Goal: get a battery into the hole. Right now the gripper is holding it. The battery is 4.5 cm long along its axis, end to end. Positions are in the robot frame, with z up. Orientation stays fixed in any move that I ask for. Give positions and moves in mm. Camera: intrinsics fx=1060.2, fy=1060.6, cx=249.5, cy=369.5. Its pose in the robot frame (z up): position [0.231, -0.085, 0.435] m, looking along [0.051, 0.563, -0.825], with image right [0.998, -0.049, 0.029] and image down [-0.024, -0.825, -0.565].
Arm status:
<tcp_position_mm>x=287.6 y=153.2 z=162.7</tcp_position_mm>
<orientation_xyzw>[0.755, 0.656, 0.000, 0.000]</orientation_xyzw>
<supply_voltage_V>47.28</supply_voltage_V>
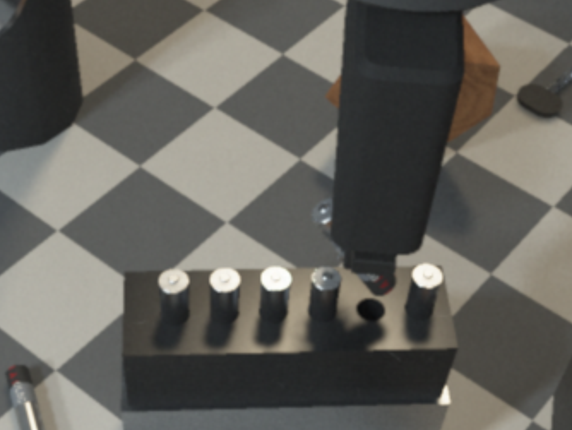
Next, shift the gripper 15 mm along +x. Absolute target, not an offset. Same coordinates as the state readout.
x=302.6 y=153.2 z=162.7

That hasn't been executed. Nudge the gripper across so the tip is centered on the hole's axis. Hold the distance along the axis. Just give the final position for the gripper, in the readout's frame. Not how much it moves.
x=284.6 y=153.1 z=162.7
